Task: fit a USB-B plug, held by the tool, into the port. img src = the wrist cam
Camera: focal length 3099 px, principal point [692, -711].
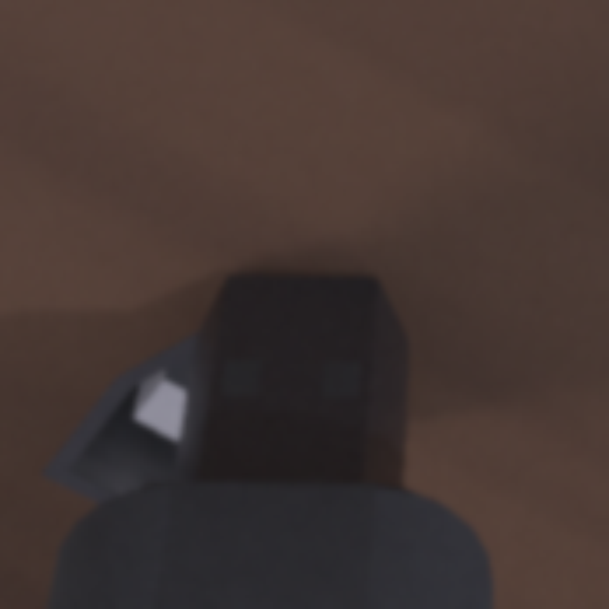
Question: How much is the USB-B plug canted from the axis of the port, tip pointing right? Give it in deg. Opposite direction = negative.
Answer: -1
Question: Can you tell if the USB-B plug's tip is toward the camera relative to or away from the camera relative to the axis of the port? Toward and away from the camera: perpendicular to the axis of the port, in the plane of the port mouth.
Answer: toward
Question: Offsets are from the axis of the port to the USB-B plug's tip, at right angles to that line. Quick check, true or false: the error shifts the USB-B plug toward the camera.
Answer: True
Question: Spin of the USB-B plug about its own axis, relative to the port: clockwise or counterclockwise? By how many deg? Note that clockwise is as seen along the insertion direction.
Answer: 32° counterclockwise
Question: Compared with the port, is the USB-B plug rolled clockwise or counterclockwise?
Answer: counterclockwise
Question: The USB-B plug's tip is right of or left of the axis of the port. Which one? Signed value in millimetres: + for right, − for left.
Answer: 2.6
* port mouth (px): [218, 451]
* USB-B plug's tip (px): [302, 350]
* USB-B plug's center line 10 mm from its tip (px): [280, 549]
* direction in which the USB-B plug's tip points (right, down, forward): [-0.04, -0.37, 0.93]
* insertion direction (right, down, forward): [-0.02, -0.37, 0.93]
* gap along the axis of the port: 0.2 mm
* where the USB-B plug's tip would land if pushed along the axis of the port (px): [303, 346]
